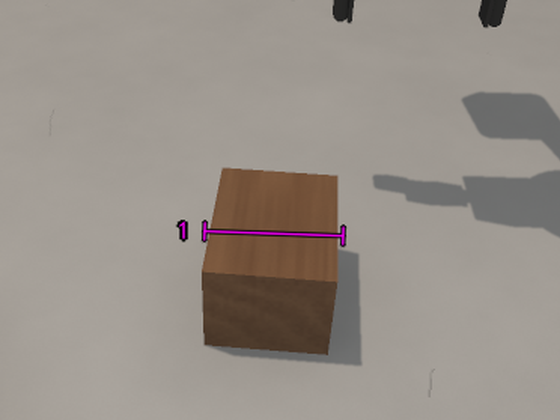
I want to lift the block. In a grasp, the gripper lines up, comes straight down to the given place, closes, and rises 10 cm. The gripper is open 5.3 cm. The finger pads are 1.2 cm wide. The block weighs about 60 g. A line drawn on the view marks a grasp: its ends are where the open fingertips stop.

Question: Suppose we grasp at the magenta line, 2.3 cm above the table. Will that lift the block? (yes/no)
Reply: yes
